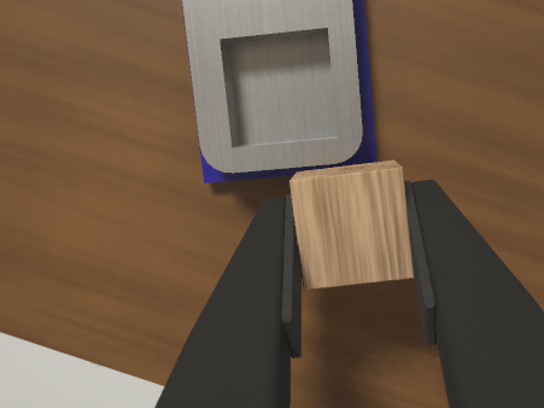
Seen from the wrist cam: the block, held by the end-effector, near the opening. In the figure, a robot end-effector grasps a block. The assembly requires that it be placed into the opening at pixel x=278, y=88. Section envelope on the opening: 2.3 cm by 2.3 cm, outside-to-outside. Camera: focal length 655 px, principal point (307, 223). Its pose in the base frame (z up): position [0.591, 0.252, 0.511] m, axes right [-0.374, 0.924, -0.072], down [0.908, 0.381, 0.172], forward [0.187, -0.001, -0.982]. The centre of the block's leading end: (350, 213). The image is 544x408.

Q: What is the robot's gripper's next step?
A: Move the block 15.6 mm left and 26.8 mm up in the image. Then slide it straight in.
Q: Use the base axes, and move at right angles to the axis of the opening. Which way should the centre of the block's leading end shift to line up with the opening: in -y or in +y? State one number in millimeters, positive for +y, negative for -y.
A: -24.5
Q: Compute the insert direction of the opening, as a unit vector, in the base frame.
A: [0.00, 0.00, -1.00]
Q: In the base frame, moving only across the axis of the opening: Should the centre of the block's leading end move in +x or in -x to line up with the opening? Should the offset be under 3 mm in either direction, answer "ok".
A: -x
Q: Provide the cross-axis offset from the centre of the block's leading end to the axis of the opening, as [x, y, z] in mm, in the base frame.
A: [-19.0, -24.5, 0.0]
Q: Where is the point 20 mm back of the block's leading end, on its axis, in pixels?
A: (352, 229)
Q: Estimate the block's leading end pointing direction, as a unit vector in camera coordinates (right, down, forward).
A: [0.05, -0.16, 0.99]
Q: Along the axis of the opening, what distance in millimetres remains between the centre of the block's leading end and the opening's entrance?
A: Can't tell exactly when looking along the axis: probably 0 to 4 mm. A look from the side would settle it.
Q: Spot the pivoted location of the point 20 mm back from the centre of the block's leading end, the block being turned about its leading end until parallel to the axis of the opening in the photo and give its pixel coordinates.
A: (349, 230)
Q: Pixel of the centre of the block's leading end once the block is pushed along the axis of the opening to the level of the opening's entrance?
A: (350, 213)
